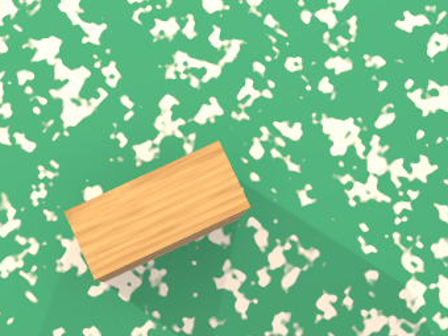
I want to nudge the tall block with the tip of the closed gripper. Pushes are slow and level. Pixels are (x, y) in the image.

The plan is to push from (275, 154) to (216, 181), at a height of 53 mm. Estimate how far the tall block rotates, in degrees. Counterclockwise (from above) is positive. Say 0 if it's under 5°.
0
